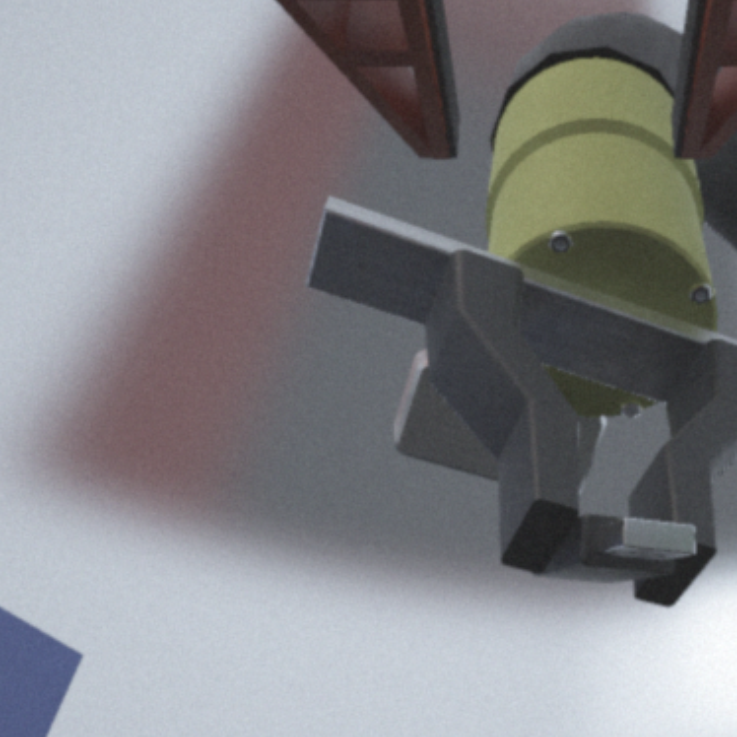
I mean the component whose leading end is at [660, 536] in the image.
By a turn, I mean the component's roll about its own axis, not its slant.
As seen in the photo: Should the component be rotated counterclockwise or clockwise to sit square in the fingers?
clockwise
